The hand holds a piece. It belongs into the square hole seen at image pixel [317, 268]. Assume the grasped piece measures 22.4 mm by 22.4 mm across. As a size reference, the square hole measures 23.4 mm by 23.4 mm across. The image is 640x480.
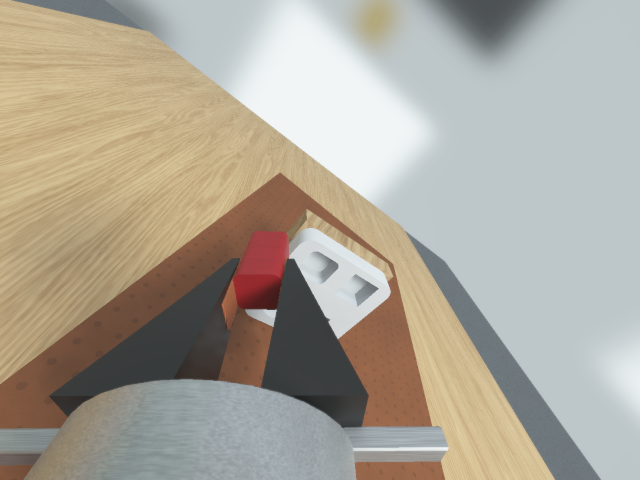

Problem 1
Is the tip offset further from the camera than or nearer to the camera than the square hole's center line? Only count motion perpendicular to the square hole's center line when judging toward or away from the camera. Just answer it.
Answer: Nearer
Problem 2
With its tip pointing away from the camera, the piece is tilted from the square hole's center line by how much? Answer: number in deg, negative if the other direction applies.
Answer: +1
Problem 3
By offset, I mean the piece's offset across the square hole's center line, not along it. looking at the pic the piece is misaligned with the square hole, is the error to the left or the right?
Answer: to the left
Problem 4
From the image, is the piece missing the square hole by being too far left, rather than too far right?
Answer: Yes
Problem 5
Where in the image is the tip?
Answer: [270, 247]
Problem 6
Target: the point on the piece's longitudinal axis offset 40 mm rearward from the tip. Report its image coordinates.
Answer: [258, 292]
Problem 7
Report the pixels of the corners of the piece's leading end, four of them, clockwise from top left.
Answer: [249, 230], [288, 231], [289, 262], [253, 262]
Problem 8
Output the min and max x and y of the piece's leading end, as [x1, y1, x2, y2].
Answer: [249, 230, 289, 262]
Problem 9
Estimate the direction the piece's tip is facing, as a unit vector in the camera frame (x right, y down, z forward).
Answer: [-0.02, -0.52, 0.85]
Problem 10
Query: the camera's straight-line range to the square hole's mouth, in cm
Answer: 18.8 cm
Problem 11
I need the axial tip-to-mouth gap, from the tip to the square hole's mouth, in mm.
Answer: 10 mm
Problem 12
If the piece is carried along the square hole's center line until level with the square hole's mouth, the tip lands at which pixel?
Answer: [272, 238]
